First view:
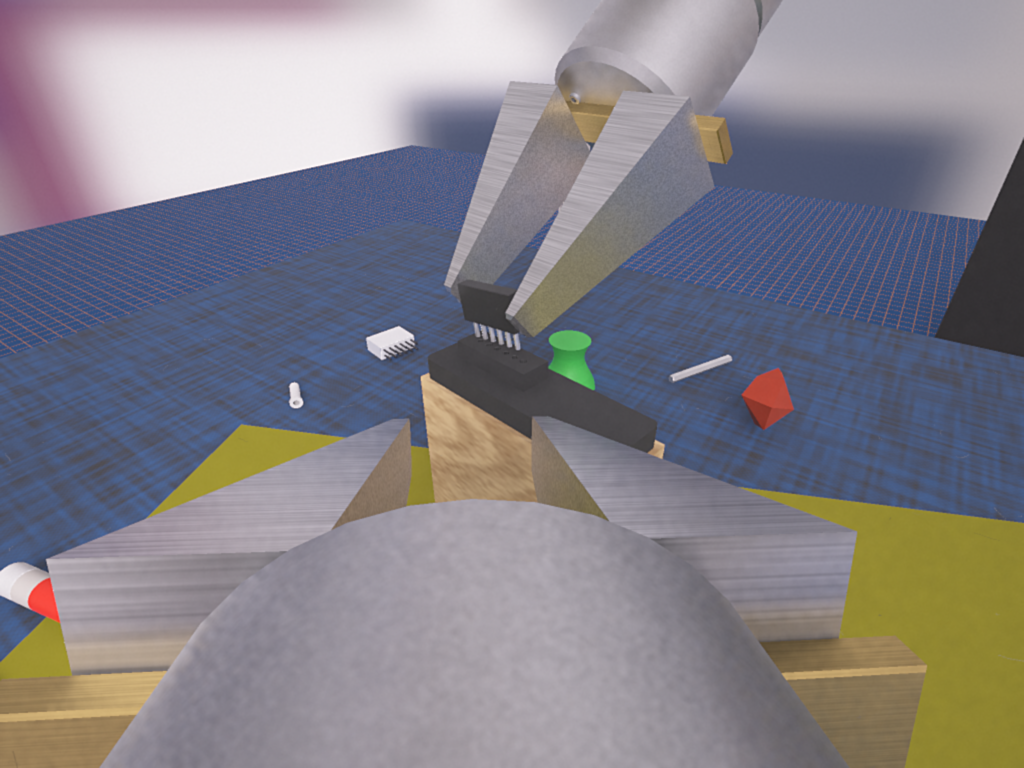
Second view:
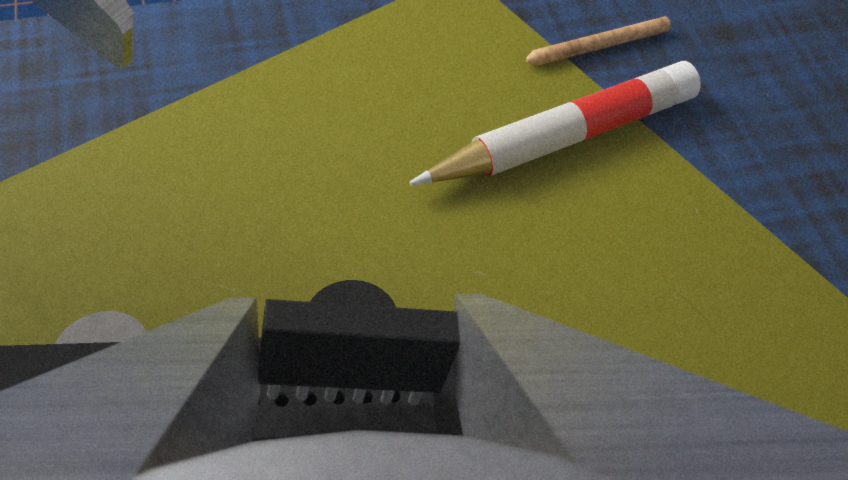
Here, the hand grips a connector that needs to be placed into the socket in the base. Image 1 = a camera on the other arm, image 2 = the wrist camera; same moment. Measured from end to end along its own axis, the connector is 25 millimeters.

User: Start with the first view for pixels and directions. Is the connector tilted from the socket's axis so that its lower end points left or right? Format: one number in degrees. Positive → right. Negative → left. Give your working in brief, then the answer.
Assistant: Lower end at (497, 342)
20 mm back along its center line: (489, 297)
If it were straight, that would be at (496, 298)
The difference has a component of 7.2 px left
At about 2.49 px/mm, that's 7.2 / 2.49 = 2.9 mm
Its rear end leans asin(2.9 / 20) = 8° that way, so its lower end points right
So: 8
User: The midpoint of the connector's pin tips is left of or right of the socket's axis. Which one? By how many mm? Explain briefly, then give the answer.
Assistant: Lower end at (497, 342), socket at (501, 350)
Gap along the axis ≈ 2.1 mm
Pushed straight in, it lands at (497, 346)
Its miss has a component of 3.9 px left
Scale that way ≈ 2.38 px/mm
Offset = 3.9 / 2.38 = 1.6 mm
So: left, 1.6 mm
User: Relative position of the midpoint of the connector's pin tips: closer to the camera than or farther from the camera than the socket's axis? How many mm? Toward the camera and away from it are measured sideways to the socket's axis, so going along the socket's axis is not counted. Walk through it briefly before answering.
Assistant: The first view: lower end at (497, 342), socket at (501, 350)
The second view: lower end at (344, 397), socket at (324, 398)
Let g be the gap along the axis, d the offset away from the first view's camera, and s the offset to the right in the first view
s ≈ -1.7 mm
In the first view it looks 3.5 mm out along the axis: 0.87 g + 0.49 d = 3.5
In the second view it looks -0.2 mm out along the axis: 0.44 g - 0.65 d - 0.62 s = -0.2
Solving: g = 2.1 mm, d = 3.4 mm
So: farther, 3.4 mm
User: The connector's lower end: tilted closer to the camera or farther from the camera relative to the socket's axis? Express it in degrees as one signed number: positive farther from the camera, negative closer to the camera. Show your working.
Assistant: If it were straight, the connector would be seen about 62° from end-on
It's seen about 66° from end-on
Its rear end leans 66 - 62 = 4° farther from the camera, so its lower end points closer to the camera
So: -4
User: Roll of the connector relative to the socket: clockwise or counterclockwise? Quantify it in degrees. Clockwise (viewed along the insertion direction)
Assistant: clockwise, 1°
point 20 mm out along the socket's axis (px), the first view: (500, 306)
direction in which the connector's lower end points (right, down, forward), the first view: [0.16, 0.86, 0.48]
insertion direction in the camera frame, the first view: [0.01, 0.84, 0.54]
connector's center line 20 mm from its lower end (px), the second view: (360, 336)
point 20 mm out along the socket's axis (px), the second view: (320, 343)
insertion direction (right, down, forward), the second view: [-0.06, 0.58, 0.81]
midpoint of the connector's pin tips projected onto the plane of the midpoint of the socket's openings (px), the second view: (344, 403)
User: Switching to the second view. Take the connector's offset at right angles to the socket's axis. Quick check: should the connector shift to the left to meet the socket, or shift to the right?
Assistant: It should shift to the left.
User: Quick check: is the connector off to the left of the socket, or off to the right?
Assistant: It's off to the right.
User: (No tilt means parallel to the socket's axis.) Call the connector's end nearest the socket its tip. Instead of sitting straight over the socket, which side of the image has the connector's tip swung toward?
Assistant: Left
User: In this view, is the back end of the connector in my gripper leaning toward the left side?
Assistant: No
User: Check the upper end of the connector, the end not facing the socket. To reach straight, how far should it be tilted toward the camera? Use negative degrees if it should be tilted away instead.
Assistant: 3°
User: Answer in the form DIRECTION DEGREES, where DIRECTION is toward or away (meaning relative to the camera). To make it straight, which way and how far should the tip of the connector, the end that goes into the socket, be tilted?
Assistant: away 3
